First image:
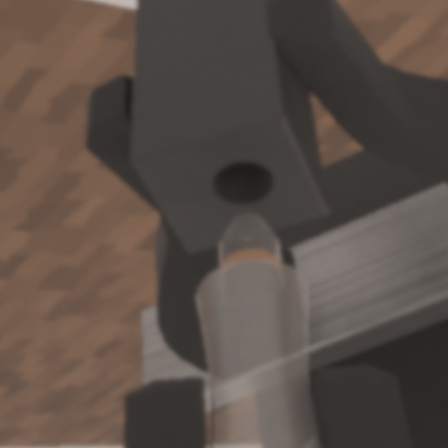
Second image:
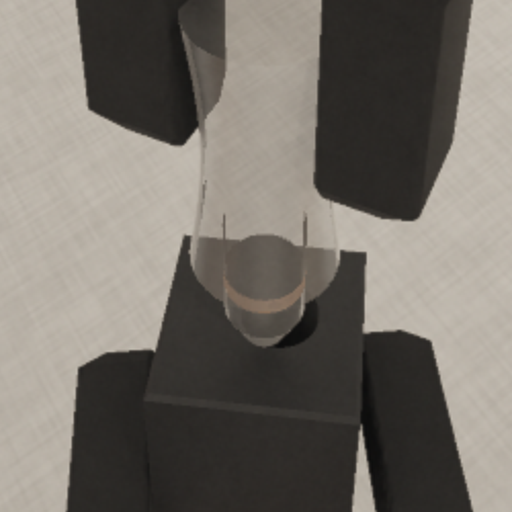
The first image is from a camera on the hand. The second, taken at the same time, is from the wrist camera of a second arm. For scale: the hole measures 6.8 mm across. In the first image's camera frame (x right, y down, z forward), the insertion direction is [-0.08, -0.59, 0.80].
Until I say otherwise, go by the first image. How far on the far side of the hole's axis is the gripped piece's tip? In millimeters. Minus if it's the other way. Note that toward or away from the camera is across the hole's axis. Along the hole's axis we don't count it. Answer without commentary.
+3.7
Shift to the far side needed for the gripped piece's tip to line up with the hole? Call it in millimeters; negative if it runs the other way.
-3.7
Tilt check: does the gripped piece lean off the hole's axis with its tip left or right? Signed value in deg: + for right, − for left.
0
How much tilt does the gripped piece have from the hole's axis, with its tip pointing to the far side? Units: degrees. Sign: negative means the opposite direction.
0
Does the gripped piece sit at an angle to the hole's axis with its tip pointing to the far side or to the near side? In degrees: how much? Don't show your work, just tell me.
0 degrees
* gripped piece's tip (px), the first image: (247, 222)
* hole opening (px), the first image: (243, 183)
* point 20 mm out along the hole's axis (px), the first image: (255, 343)
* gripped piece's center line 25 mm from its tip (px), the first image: (263, 437)
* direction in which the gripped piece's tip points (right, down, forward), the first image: [-0.08, -0.59, 0.80]
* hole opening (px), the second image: (279, 313)
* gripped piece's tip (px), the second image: (264, 329)
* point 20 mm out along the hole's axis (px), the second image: (283, 139)
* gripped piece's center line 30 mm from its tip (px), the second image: (266, 35)
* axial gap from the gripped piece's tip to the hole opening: 2.3 mm
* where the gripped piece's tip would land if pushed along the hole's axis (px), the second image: (263, 348)
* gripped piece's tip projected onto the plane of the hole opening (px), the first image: (245, 206)
